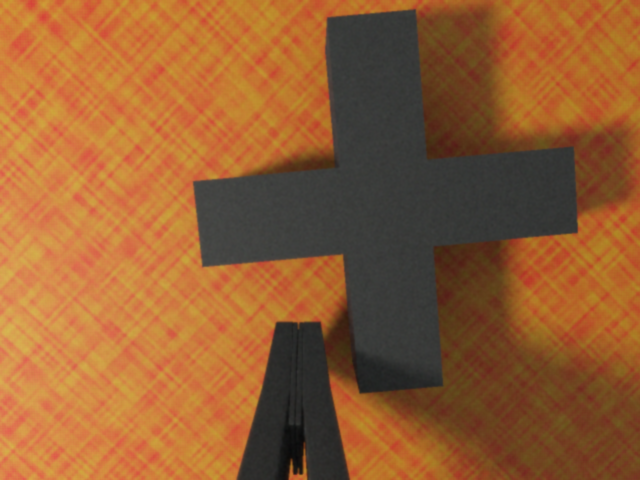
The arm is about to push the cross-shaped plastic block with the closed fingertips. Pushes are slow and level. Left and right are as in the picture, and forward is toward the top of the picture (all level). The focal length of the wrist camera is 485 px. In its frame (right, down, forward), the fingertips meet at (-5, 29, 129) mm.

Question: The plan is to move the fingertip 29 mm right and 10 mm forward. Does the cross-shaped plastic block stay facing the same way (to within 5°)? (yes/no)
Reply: no
